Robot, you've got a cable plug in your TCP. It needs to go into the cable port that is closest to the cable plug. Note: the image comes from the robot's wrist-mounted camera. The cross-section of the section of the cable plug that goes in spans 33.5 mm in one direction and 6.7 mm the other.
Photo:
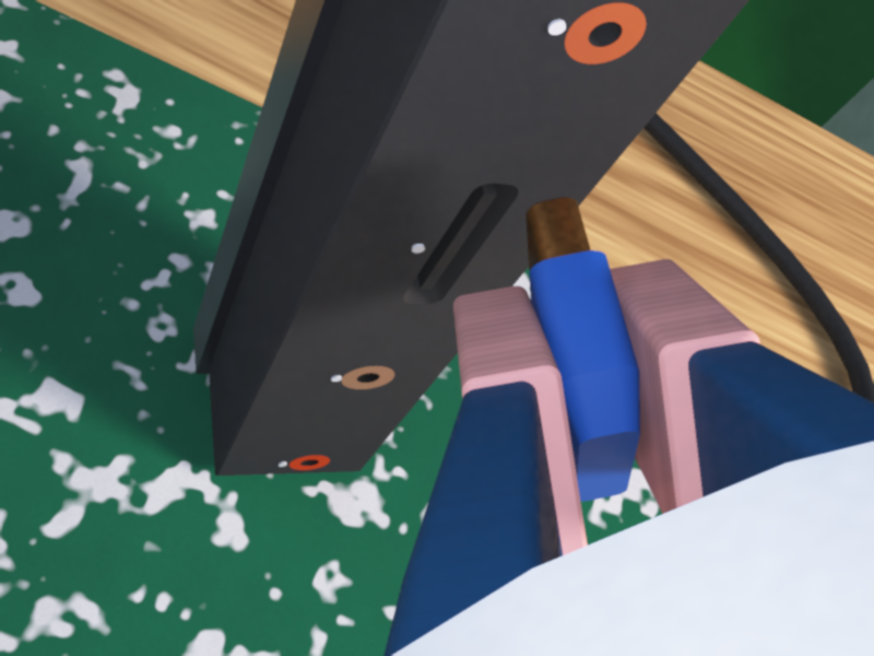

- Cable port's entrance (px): x=456, y=249
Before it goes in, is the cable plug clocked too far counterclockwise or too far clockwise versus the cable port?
counterclockwise
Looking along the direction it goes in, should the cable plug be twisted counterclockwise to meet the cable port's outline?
No.
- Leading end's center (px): x=552, y=264
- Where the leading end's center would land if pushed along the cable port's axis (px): x=536, y=202
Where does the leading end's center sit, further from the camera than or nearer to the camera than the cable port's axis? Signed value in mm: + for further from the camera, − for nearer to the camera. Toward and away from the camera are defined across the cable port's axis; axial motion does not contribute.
-7.8
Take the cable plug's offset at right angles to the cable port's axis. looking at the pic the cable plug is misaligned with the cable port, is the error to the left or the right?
to the right
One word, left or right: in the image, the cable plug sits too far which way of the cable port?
right
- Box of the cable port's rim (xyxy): [403, 184, 518, 304]
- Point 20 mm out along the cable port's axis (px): x=480, y=365
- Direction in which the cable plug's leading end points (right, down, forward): [-0.16, -0.88, 0.46]
